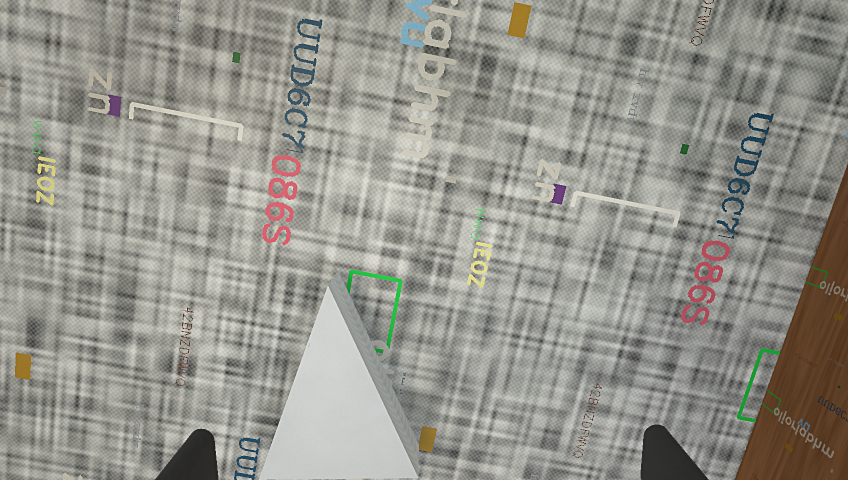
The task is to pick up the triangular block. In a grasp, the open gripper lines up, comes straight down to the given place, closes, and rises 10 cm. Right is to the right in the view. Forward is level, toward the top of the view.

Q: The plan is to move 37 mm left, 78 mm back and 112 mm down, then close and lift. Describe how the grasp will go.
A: It's held firmly, and lifts cleanly.

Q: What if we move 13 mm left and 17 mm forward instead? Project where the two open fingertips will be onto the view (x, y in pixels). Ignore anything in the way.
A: (160, 389) and (592, 385)

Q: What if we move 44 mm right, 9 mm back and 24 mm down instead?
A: (404, 432) and (754, 429)

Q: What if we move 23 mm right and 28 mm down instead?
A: (332, 398) and (676, 394)

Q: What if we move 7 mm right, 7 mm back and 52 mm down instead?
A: (301, 382) and (596, 379)
